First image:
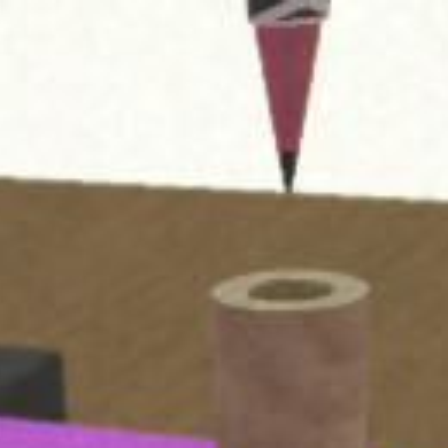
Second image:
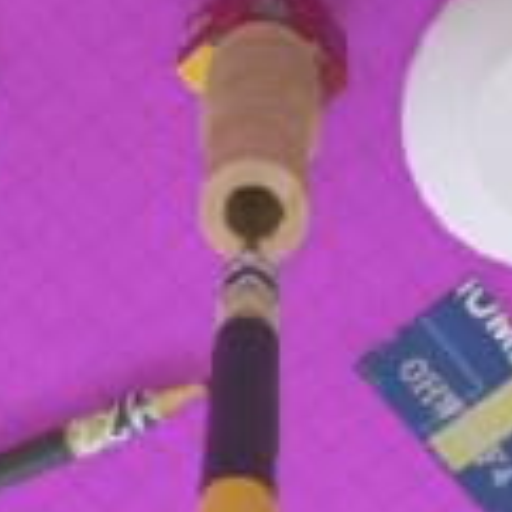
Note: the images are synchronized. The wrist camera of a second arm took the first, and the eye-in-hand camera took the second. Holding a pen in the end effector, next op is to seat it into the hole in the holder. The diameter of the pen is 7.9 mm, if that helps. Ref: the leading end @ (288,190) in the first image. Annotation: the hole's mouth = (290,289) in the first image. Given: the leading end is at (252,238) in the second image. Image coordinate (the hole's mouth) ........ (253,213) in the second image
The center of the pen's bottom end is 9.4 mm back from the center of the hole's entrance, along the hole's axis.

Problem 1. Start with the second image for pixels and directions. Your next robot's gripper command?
It's lined up and straight, so guide it straight in.
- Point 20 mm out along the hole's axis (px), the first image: (290,71)
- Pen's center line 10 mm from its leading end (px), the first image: (288,78)
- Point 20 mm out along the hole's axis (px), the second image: (250,264)
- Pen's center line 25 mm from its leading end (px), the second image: (248,309)
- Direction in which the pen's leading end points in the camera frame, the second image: [0.00, -0.47, 0.88]
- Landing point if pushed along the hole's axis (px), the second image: (253,215)
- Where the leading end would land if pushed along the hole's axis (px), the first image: (288,289)
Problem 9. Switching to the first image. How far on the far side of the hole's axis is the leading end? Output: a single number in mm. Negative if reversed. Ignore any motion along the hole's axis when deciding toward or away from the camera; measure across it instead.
0.2
